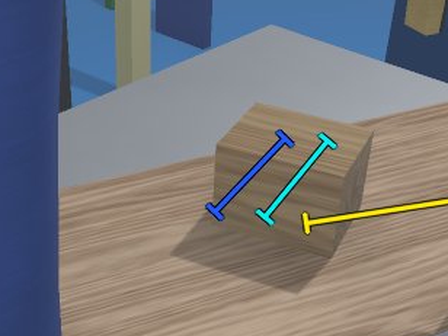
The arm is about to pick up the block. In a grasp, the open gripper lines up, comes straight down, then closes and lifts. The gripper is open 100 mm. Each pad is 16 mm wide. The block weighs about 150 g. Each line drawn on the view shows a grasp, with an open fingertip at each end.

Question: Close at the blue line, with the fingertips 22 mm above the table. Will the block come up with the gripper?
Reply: Yes.
